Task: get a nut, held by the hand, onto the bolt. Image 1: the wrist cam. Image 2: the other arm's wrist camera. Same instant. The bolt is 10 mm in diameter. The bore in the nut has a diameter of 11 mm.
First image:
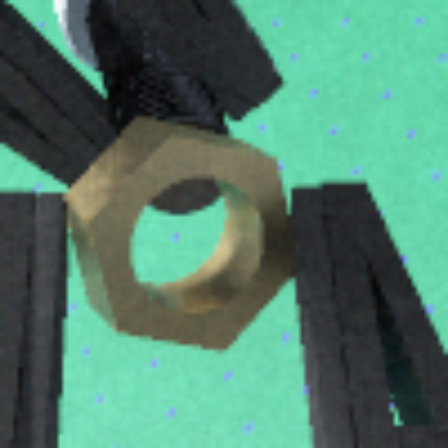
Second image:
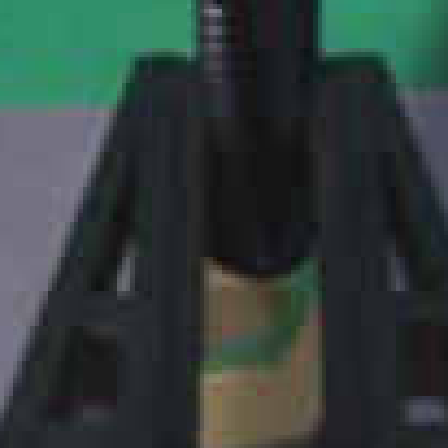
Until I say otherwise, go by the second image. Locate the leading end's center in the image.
x=227, y=305

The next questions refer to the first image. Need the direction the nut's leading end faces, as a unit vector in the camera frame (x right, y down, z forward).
[-0.33, -0.12, 0.94]

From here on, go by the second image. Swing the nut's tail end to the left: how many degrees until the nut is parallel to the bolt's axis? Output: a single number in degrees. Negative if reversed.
17

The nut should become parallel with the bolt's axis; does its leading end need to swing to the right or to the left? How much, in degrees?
17 degrees right

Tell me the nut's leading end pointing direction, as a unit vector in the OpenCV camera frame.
[-0.30, -0.84, -0.45]

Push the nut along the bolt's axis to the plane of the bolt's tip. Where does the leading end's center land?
x=226, y=249

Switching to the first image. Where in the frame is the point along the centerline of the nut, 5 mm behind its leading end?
x=183, y=234

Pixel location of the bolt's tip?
x=183, y=167

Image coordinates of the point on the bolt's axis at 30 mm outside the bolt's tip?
x=248, y=361

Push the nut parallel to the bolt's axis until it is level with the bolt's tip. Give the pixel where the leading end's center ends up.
x=152, y=182

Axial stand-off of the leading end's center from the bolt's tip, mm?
6.7 mm

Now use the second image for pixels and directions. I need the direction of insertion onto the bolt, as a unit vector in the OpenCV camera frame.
[-0.01, -0.85, -0.52]

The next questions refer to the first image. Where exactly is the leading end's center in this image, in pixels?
x=163, y=219

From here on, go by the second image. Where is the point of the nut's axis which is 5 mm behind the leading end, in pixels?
x=245, y=346

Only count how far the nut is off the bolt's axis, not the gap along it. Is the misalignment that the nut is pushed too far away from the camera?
No

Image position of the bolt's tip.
x=259, y=241

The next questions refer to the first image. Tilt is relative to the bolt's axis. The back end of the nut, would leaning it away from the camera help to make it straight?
Yes

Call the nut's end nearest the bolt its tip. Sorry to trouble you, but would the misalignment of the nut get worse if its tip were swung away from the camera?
Yes
